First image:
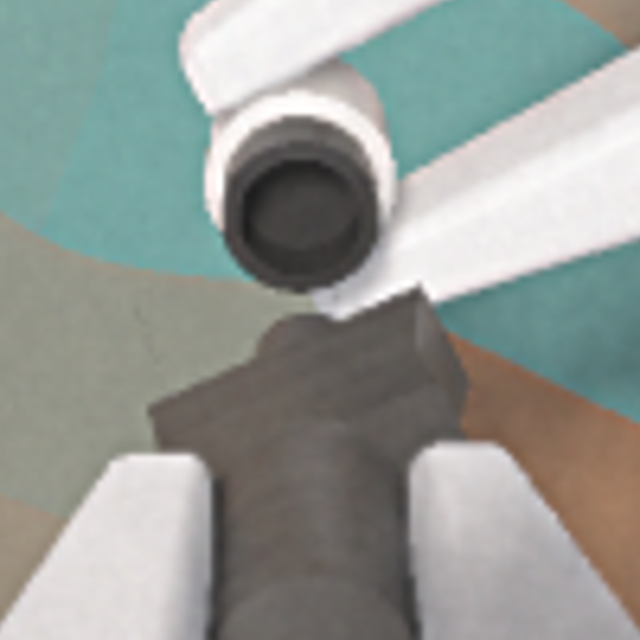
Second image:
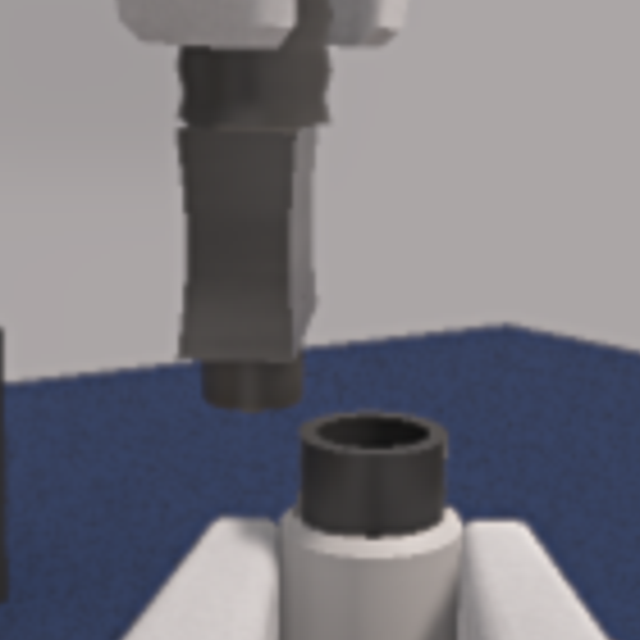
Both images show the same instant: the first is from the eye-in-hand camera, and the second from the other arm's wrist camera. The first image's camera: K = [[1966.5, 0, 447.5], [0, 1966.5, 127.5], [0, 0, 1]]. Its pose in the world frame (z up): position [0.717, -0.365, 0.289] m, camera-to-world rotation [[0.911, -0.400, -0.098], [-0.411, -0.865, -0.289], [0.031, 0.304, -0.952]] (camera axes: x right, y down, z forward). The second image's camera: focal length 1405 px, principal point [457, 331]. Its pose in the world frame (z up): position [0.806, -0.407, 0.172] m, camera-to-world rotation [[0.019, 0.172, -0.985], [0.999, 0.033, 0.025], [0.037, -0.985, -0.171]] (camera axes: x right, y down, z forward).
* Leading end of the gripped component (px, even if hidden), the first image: [308, 362]
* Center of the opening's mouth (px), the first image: [300, 218]
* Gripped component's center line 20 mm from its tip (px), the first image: [310, 475]
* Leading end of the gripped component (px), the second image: [253, 399]
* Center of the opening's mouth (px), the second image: [373, 431]
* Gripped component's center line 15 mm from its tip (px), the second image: [253, 232]
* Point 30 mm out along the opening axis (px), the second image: [382, 79]
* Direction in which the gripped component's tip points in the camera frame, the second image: [-0.04, 0.98, 0.22]
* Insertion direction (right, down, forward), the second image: [-0.04, 0.98, 0.22]
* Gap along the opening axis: 1.4 mm
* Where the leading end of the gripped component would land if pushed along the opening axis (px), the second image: [253, 413]
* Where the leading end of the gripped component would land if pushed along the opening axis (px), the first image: [308, 355]
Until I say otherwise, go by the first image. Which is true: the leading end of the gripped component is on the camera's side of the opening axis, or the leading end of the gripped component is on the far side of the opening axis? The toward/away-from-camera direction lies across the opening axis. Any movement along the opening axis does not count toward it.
Far side
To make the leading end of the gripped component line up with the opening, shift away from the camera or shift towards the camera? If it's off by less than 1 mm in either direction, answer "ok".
Towards
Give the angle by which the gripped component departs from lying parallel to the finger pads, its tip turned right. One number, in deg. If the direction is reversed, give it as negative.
0
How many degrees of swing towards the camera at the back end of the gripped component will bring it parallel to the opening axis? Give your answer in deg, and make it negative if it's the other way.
0
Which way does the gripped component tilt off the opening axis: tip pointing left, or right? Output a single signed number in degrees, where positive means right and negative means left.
0
